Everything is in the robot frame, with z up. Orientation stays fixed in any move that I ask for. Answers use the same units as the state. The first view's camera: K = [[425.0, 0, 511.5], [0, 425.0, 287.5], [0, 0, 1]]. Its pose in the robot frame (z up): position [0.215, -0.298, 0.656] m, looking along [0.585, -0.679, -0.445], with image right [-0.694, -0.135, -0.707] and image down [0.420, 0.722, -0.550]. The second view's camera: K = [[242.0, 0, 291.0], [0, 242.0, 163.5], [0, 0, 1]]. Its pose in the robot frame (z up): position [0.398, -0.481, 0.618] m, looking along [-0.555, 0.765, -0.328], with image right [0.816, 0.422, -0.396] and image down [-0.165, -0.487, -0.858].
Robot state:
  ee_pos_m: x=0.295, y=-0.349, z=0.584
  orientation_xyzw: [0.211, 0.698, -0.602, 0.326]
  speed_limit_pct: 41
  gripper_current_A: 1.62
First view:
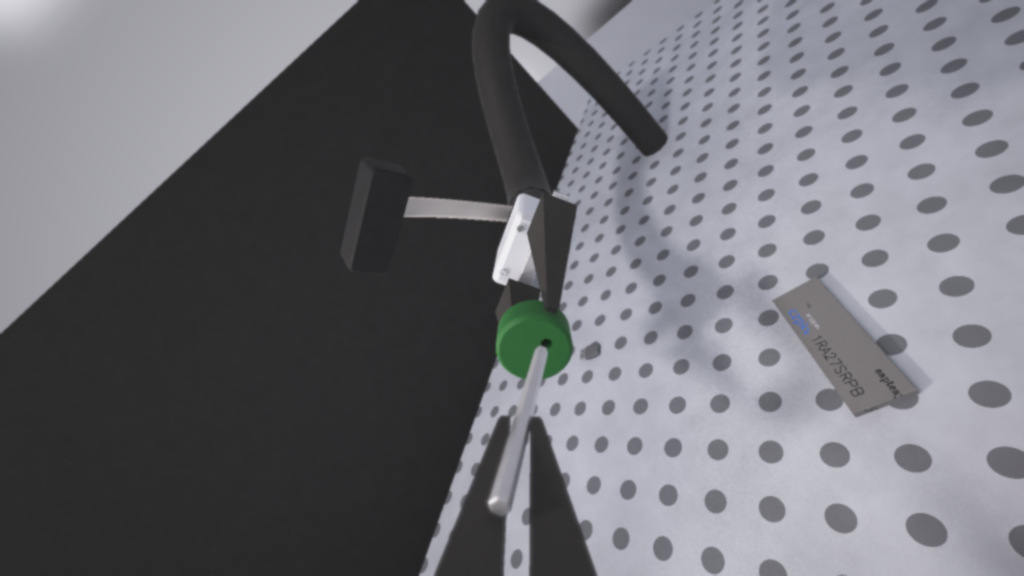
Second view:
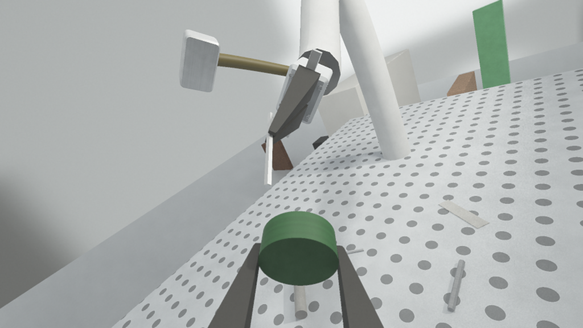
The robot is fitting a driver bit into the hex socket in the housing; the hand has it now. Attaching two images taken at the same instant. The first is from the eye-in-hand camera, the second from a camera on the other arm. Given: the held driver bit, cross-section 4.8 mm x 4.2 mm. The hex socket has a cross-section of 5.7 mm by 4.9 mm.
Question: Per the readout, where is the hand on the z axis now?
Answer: 0.584
